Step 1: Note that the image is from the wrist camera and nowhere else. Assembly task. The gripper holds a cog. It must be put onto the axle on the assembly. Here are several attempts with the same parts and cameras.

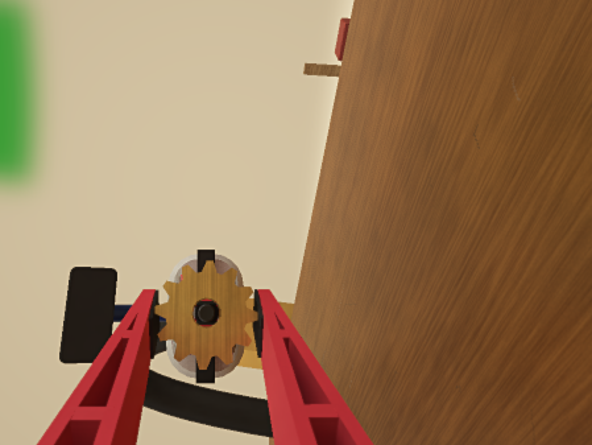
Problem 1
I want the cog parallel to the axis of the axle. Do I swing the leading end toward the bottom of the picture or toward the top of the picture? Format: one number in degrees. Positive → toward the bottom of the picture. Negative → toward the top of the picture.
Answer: 0
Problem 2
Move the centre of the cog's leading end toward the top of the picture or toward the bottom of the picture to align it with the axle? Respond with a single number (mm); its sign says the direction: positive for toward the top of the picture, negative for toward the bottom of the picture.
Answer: 0.0
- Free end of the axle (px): (206, 313)
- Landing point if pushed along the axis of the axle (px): (206, 313)

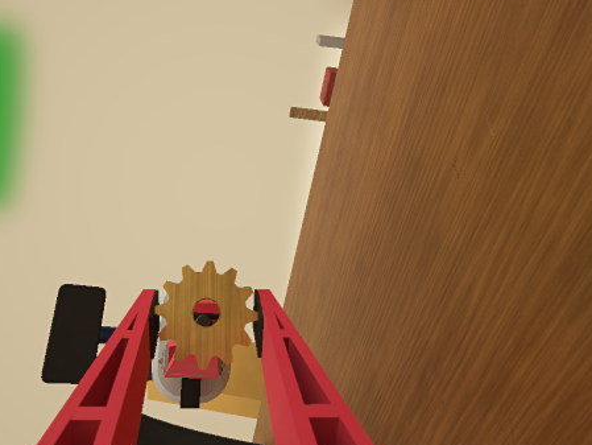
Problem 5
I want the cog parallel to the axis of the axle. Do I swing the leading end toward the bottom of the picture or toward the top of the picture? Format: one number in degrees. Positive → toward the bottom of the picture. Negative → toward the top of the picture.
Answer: 5
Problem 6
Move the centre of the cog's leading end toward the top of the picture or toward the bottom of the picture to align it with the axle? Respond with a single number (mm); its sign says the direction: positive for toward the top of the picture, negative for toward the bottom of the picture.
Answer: -1.6
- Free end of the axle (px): (203, 323)
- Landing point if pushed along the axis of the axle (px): (202, 319)

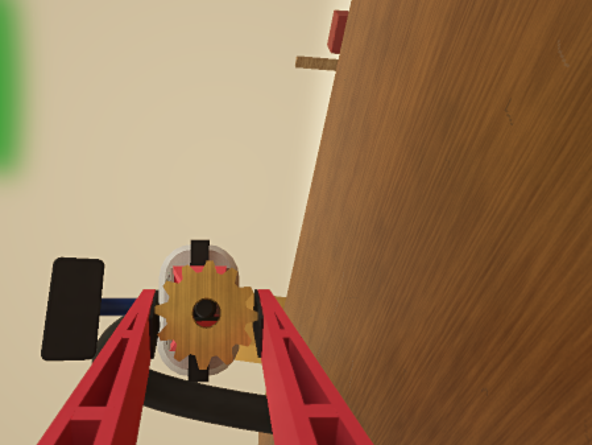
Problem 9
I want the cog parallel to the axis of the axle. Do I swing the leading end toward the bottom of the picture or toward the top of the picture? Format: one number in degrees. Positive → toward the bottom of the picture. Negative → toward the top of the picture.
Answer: -1
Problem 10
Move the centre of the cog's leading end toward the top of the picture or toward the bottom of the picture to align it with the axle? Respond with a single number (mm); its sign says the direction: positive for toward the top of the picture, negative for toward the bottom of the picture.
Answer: 1.7
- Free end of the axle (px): (204, 307)
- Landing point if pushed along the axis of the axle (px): (206, 312)
